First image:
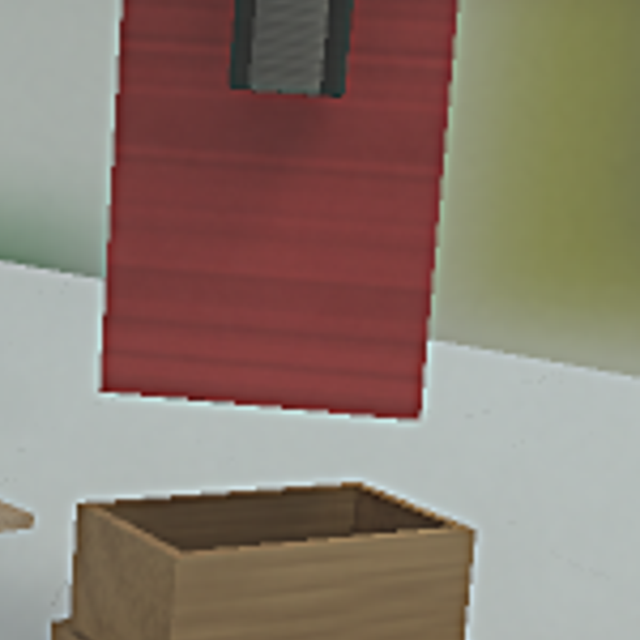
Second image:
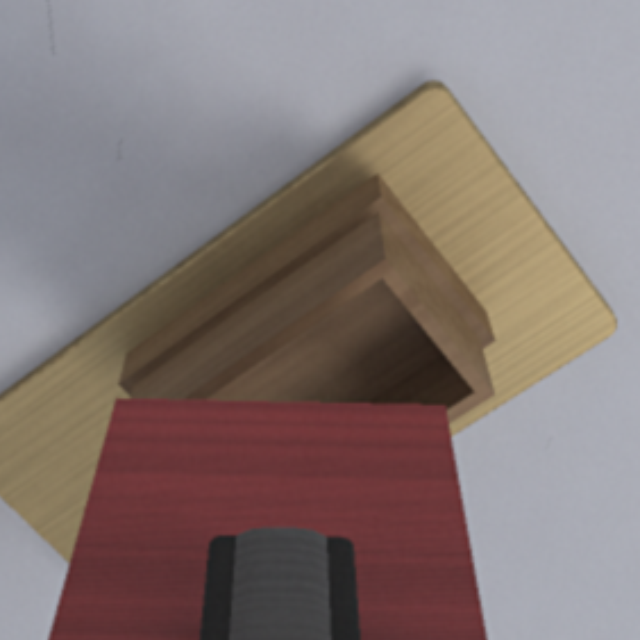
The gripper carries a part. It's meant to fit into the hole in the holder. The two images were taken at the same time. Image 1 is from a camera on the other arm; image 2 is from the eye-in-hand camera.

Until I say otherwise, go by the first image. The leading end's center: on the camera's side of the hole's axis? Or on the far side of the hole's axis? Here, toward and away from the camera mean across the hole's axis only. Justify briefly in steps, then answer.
The first image: leading end at (264,391), hole at (276,516)
The second image: leading end at (279,468), hole at (304,419)
Let g be the gap along the axis, d the offset away from the first image's camera, and s the offset to the right in the first image
s ≈ -3.7 mm
In the first image it looks 19.5 mm out along the axis: 0.97 g + 0.26 d = 19.5
In the second image it looks 7.6 mm out along the axis: 0.51 g - 0.86 d - 0.04 s = 7.6
Solving: g = 19.3 mm, d = 2.8 mm
So: far side
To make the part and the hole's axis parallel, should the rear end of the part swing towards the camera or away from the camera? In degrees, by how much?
0°
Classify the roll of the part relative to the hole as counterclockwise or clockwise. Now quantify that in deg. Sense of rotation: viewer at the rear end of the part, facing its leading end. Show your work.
Across its leading end, its midline runs from (112,378) to (420,406)
Matched to the hole, that would run from (129,399) to (386,385)
So it's rolled about 39° clockwise
So: 39° clockwise
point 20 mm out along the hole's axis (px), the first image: (287,393)
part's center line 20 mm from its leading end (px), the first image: (273,267)
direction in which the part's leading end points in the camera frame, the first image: [-0.06, 0.98, 0.17]
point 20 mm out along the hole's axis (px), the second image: (304,486)
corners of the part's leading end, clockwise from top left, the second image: (116,396), (445,404), (435,537), (123,529)
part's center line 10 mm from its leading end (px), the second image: (277,506)
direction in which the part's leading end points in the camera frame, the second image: [0.03, -0.44, 0.90]
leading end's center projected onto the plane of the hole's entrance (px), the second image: (281,405)
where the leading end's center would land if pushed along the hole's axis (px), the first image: (254,509)
